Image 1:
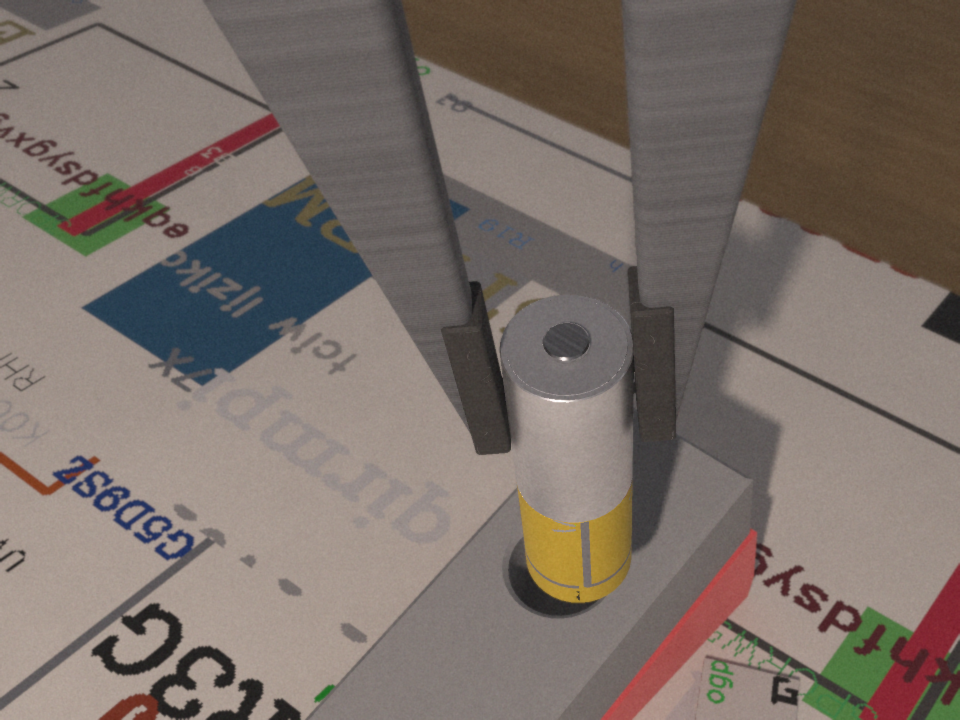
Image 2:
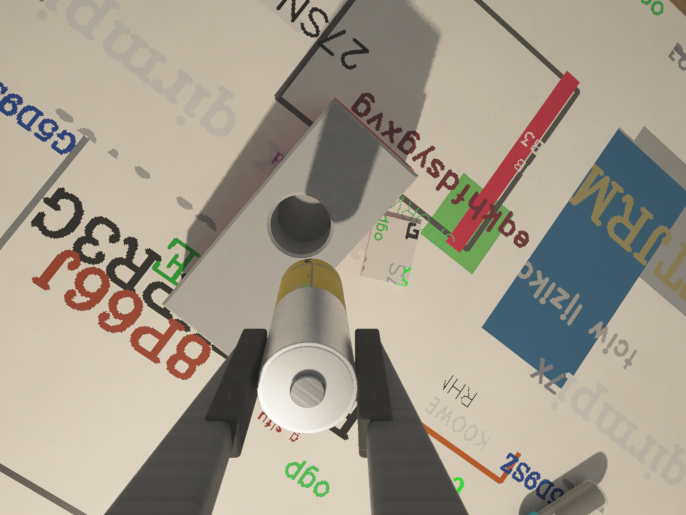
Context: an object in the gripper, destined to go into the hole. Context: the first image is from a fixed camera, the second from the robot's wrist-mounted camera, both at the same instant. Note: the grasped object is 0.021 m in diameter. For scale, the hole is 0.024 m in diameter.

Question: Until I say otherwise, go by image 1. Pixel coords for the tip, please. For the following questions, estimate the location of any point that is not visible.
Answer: (578, 555)

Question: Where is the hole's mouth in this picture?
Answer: (559, 564)

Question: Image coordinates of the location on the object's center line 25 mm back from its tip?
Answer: (574, 491)

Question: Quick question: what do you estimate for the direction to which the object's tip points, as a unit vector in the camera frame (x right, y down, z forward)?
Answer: [0.09, 0.59, 0.80]

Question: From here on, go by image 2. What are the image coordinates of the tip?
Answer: (311, 288)

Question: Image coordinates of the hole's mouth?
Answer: (300, 225)

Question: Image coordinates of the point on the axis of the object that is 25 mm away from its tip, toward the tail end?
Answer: (310, 314)

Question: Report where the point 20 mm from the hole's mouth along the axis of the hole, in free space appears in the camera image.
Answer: (296, 235)

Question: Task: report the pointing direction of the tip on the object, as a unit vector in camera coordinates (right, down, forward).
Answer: [-0.05, -0.24, 0.97]

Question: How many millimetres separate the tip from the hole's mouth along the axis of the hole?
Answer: 33 mm

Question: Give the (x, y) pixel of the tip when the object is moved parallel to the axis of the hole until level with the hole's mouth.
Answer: (316, 263)

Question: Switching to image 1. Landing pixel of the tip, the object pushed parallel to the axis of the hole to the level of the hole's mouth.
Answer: (589, 625)

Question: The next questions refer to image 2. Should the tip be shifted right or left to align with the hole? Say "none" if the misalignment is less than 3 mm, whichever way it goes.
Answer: left

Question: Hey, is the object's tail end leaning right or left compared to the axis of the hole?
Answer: right

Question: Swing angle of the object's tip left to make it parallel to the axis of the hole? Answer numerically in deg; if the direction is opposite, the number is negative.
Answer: -3

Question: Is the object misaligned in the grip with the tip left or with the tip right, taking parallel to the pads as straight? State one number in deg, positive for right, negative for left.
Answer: -3

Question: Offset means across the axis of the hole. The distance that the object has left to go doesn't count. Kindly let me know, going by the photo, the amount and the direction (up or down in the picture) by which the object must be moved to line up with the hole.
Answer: Up, 15 mm

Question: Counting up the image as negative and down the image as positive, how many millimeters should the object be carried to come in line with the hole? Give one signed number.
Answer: -15 mm

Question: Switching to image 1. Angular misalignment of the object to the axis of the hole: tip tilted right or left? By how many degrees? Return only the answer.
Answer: left, 3 degrees

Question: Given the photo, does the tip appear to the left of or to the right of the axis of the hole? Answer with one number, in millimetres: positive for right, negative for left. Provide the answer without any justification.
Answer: 4
